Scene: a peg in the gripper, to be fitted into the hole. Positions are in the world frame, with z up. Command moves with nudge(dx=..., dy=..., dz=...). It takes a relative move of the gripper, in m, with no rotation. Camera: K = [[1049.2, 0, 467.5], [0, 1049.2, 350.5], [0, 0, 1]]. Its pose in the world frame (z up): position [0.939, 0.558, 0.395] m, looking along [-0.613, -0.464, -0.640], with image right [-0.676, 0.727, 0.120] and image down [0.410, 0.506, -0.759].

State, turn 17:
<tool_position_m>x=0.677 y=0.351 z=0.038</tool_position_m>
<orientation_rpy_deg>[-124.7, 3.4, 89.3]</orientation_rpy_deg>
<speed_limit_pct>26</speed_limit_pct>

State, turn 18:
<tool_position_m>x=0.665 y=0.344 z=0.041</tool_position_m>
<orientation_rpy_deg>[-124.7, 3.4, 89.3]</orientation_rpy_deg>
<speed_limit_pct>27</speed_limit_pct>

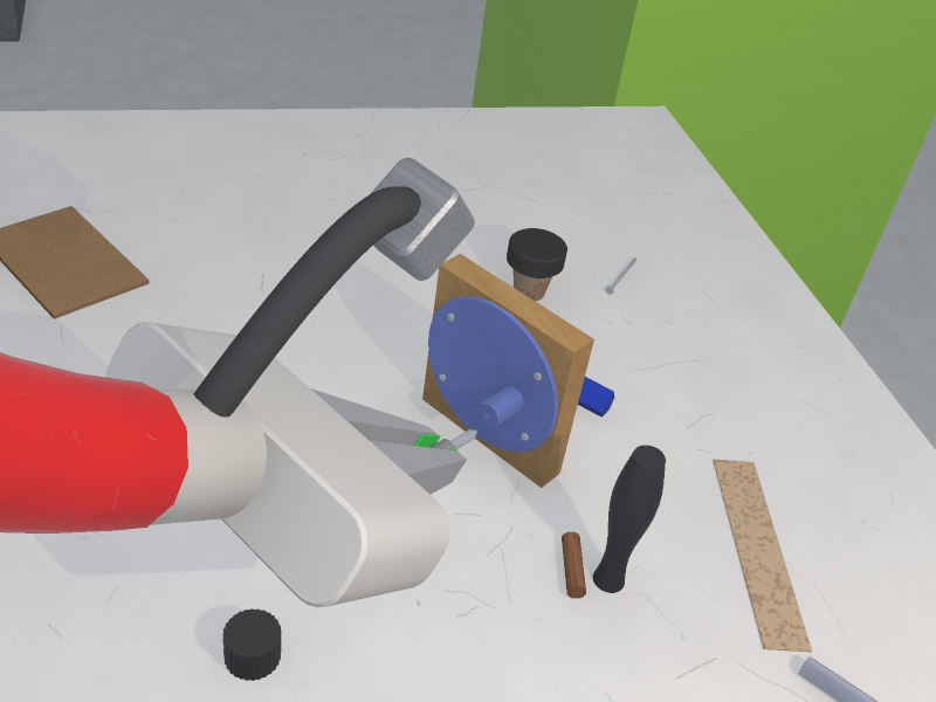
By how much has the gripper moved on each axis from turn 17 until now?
x=-0.012 y=-0.007 z=0.003
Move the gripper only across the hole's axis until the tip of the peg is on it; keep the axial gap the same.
nudge(dx=0.000, dy=-0.001, dz=0.004)
